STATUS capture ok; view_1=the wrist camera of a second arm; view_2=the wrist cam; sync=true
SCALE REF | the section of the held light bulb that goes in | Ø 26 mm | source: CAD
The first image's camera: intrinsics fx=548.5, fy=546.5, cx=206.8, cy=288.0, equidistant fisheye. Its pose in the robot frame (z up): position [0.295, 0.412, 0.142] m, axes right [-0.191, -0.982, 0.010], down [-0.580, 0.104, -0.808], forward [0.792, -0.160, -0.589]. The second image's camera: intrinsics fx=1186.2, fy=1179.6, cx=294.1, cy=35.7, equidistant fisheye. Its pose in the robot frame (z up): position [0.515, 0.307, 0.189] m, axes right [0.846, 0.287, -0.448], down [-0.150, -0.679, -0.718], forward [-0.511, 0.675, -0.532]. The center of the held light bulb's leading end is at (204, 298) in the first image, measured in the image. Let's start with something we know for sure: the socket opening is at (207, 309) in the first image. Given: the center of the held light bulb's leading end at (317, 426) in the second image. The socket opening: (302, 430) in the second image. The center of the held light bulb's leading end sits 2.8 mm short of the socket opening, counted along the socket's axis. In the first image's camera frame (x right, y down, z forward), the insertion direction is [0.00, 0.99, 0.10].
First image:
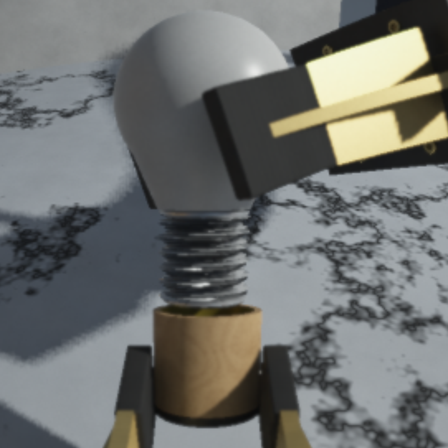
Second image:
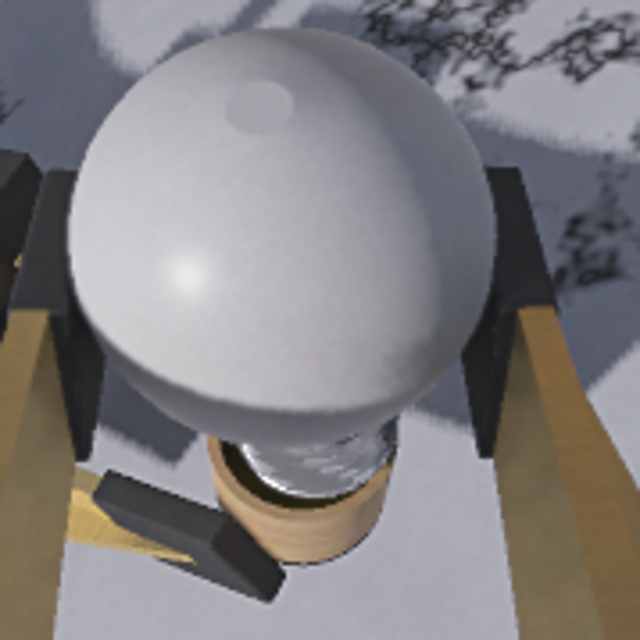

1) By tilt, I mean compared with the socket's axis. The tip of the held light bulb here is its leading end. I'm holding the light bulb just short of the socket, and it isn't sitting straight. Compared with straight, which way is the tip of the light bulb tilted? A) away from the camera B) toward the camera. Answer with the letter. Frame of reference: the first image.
A
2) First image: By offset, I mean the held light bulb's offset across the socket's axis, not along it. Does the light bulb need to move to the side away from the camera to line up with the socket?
No
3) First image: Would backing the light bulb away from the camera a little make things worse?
Yes
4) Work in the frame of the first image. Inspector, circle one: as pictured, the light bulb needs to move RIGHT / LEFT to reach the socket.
Right
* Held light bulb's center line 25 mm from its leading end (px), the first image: (204, 211)
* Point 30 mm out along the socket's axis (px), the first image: (207, 203)
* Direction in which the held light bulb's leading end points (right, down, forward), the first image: [0.00, 0.98, 0.21]
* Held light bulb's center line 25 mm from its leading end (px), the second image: (304, 356)
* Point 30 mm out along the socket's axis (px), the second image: (305, 356)
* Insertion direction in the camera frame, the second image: [-0.01, 0.64, 0.77]
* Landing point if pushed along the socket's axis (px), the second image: (317, 432)
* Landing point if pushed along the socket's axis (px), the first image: (204, 308)
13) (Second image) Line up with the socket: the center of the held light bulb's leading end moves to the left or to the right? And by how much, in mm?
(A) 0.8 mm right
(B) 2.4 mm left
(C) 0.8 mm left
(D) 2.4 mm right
B
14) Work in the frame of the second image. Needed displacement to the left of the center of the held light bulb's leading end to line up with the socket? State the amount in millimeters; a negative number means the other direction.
2.4
